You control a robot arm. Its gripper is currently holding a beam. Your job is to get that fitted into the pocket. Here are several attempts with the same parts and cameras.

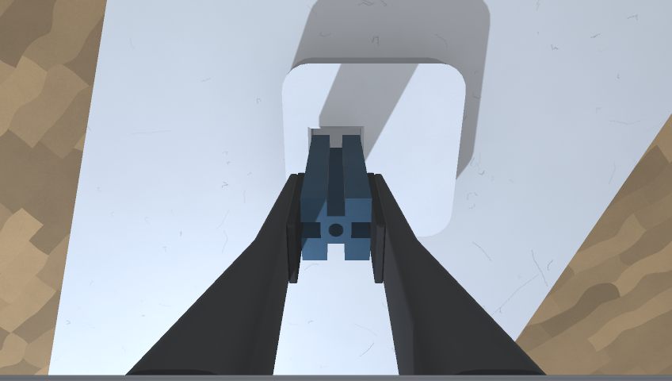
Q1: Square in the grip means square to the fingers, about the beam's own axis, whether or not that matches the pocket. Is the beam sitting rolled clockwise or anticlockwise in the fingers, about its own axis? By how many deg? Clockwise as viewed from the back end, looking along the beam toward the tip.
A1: 0°
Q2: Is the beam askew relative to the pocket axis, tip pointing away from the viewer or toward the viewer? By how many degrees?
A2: 0°
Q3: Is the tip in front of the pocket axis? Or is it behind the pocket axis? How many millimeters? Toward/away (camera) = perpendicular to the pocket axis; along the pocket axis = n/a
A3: 0.0 mm
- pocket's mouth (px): (336,153)

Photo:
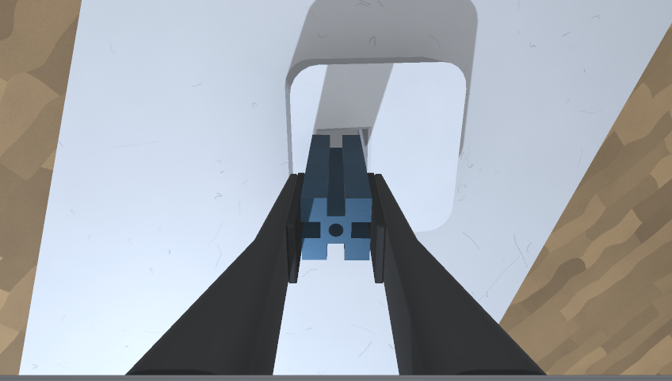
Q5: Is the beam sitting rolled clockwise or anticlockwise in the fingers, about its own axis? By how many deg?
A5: 0°
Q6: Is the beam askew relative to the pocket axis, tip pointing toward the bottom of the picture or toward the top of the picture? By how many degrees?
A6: 0°
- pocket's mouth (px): (344,155)

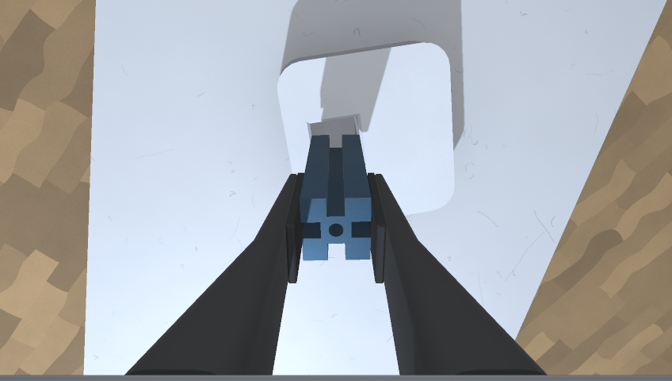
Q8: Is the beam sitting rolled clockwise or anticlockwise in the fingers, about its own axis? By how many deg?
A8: anticlockwise, 1°
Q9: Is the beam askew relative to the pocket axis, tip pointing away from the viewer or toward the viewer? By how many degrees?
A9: 0°
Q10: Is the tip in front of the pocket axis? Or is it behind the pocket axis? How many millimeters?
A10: behind, 1.5 mm
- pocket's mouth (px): (337,143)

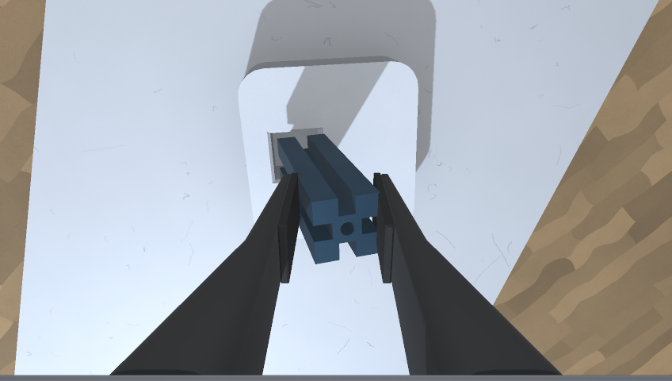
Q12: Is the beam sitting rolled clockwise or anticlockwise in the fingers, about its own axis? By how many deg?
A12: anticlockwise, 2°
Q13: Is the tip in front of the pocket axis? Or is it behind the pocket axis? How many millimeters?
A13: in front, 1.2 mm
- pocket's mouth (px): (297,156)

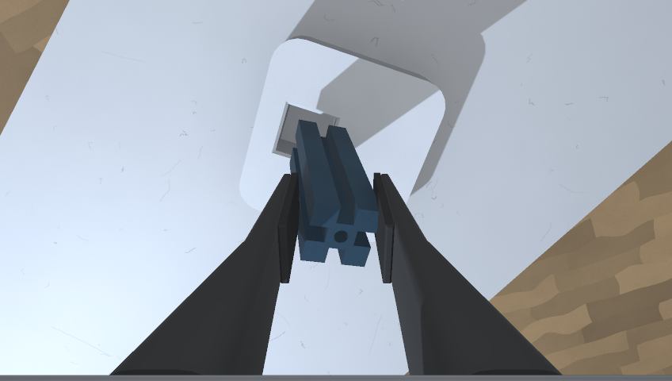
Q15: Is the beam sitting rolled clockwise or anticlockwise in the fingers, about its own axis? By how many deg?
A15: clockwise, 14°
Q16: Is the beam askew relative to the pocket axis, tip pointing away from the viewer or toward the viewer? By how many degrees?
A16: toward, 5°
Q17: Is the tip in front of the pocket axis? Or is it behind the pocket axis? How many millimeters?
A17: behind, 0.8 mm
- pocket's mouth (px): (305,135)

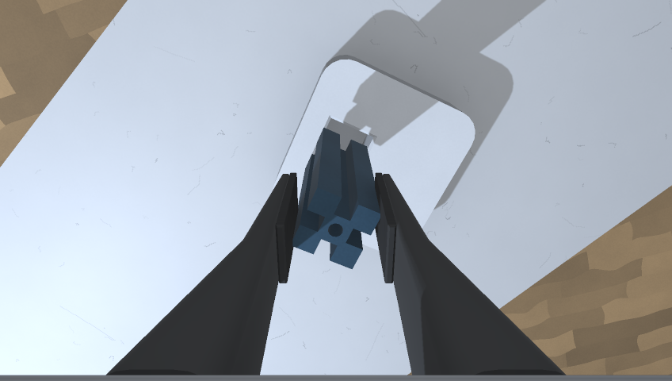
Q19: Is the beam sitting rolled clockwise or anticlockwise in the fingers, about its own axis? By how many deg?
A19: clockwise, 24°
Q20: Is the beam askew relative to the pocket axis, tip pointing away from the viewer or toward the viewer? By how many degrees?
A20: toward, 1°
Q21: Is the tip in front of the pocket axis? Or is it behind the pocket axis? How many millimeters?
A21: in front, 1.6 mm
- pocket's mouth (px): (342,149)

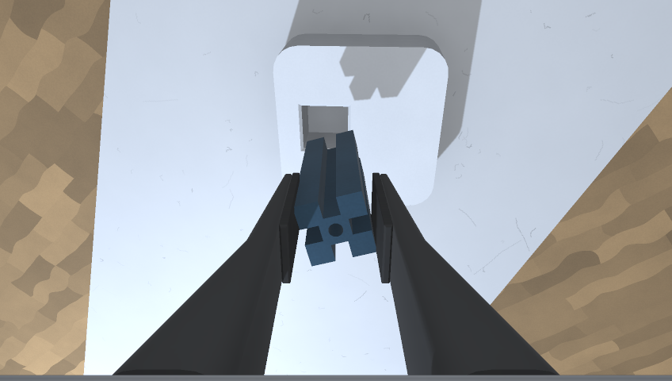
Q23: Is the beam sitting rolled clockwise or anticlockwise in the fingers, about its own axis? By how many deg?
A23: anticlockwise, 14°
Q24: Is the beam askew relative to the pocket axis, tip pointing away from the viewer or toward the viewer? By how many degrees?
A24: away, 10°
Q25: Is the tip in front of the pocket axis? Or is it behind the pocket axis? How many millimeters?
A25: behind, 1.0 mm
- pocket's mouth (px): (324,128)
